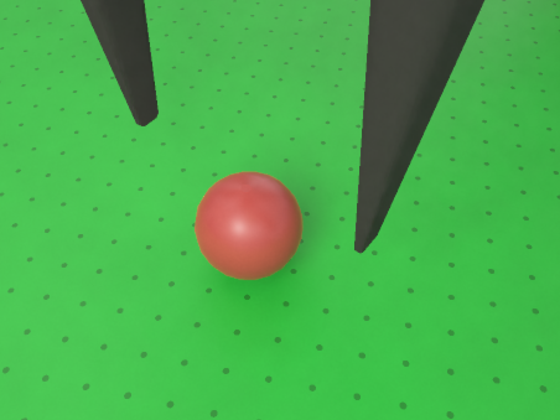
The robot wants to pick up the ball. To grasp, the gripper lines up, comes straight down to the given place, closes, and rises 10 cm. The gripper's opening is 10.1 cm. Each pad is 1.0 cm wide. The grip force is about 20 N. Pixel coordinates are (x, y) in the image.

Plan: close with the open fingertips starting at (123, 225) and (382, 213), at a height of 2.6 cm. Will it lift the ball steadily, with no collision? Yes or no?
Yes
